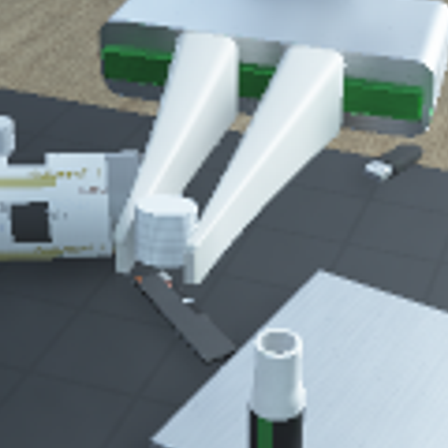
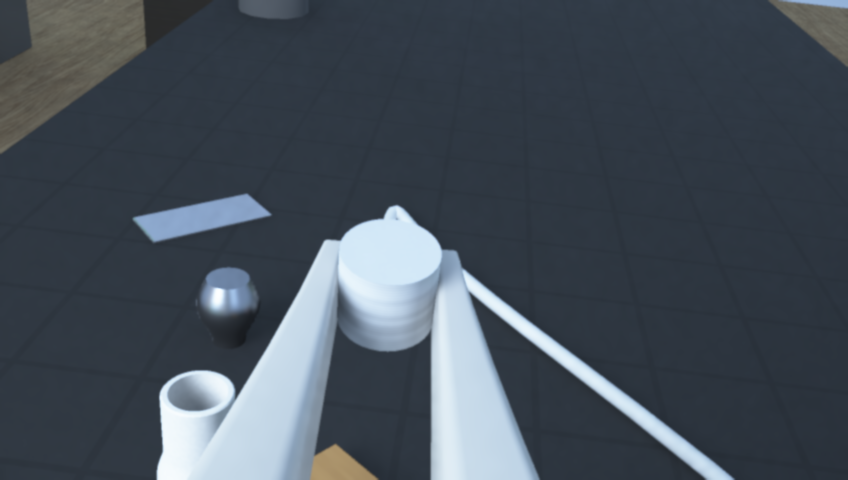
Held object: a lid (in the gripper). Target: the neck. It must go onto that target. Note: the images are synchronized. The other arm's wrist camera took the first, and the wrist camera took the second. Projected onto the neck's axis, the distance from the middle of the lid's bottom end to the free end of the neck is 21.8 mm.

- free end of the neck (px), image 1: (278, 342)
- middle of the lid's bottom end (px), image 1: (165, 256)
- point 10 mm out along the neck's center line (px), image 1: (279, 314)
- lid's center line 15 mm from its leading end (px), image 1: (166, 205)
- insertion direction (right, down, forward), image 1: [-0.06, 0.77, 0.64]
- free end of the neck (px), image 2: (197, 392)
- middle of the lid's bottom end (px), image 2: (385, 317)
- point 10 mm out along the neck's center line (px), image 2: (196, 348)
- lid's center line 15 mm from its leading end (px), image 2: (390, 251)
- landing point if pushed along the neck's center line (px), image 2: (376, 414)
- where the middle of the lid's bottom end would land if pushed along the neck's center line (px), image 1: (168, 319)

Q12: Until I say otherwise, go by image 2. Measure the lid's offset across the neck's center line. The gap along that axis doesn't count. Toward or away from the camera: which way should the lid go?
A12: Away from the camera

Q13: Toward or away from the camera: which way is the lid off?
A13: Toward the camera

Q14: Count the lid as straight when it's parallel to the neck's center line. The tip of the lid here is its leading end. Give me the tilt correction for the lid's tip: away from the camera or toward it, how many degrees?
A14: Toward the camera, 11°

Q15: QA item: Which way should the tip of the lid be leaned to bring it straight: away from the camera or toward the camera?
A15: The tip should be leaned 11° toward the camera.
